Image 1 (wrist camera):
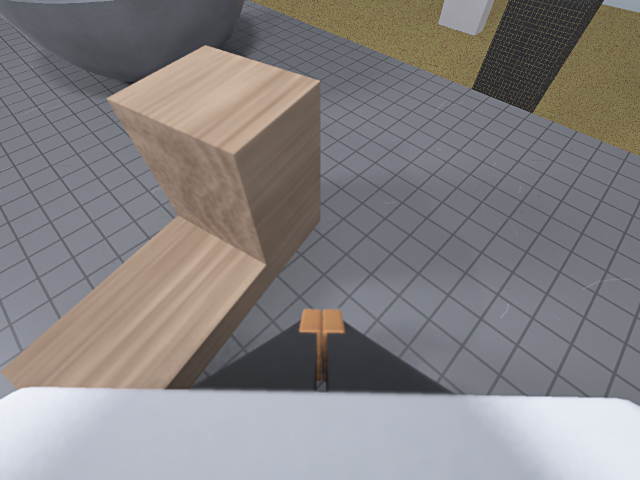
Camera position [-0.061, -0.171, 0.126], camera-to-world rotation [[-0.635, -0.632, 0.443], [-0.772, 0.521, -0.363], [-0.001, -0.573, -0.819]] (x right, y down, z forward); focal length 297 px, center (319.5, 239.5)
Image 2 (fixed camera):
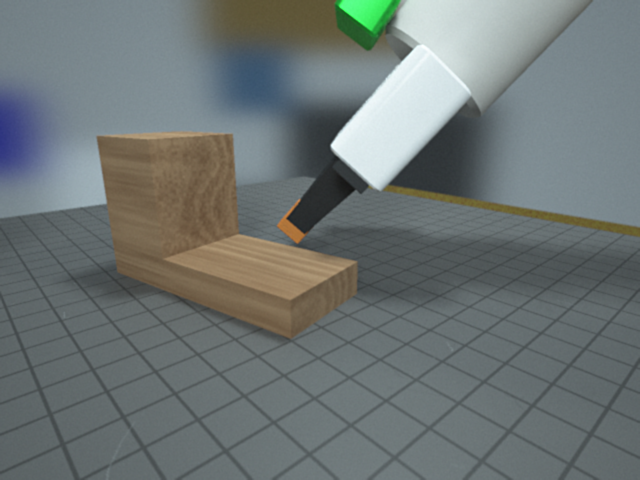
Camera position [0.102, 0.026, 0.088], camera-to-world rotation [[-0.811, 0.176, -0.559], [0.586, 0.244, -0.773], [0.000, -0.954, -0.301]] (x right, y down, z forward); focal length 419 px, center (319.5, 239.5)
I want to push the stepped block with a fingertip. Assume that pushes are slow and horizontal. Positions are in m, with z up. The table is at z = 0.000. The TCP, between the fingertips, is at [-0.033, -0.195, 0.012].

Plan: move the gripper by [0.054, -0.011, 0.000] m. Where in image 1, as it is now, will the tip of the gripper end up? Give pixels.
[267, 229]

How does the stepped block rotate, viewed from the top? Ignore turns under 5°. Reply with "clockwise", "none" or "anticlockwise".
anticlockwise

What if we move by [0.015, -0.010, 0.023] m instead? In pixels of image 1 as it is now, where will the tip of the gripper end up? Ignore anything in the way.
[317, 258]

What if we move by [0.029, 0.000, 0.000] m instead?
[278, 278]

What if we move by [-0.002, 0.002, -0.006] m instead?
[323, 342]
